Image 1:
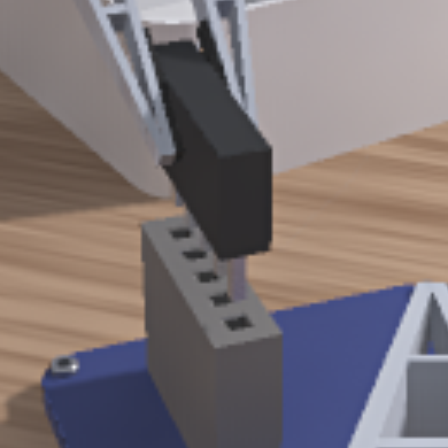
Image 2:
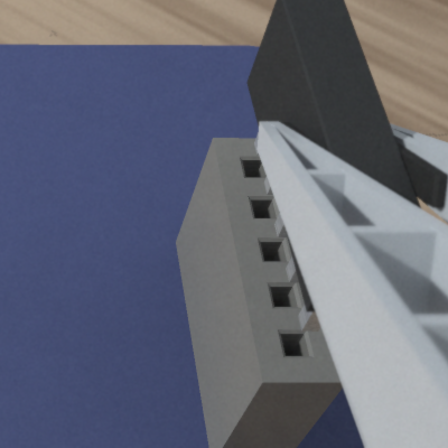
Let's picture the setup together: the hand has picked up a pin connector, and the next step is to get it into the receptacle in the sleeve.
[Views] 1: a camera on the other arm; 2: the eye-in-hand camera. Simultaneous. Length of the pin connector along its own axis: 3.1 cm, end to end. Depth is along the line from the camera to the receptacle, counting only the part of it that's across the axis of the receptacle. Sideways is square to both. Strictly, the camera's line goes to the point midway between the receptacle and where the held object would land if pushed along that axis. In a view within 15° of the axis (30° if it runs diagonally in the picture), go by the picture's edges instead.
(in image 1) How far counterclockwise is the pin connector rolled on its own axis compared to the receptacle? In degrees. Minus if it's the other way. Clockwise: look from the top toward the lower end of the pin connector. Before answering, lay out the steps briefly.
Across its lower end, its midline runs from (200, 249) to (213, 246)
Matched to the receptacle, that would run from (200, 249) to (213, 246)
So it's rolled about 0°
Answer: 0
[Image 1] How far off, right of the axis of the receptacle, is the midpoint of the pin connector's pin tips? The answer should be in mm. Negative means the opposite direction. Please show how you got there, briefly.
Lower end at (206, 247), receptacle at (207, 275)
Gap along the axis ≈ 5.8 mm
Pushed straight in, it lands at (207, 275)
Its miss has a component of 0.0 px right
Scale that way ≈ 5.55 px/mm
Offset = 0.0 / 5.55 = 0.0 mm
Answer: 0.0
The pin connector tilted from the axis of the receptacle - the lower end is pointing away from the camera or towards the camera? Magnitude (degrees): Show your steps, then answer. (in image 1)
If it were straight, the pin connector would be seen about 59° from end-on
It's seen about 56° from end-on
Its top leans 59 - 56 = 3° towards the camera, so its lower end points away from the camera
Answer: away, 3°
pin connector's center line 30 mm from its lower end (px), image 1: (204, 98)
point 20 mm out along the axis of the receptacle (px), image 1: (205, 177)
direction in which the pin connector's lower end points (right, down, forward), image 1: [-0.01, 0.82, 0.57]
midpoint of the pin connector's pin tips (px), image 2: (283, 230)
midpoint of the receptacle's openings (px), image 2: (274, 249)
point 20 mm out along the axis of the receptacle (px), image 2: (310, 178)
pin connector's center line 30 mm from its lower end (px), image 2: (344, 103)
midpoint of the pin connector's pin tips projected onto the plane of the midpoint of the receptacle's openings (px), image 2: (274, 249)
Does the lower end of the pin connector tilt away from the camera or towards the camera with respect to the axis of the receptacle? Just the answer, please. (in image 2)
towards
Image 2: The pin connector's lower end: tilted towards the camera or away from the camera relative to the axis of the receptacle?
towards
